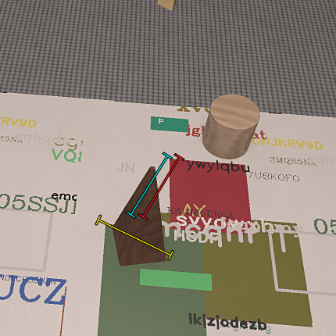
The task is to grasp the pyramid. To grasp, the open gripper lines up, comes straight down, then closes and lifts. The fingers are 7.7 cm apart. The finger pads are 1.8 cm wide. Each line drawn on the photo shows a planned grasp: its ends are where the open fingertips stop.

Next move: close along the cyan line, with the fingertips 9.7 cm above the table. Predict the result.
It's held firmly, and lifts cleanly.
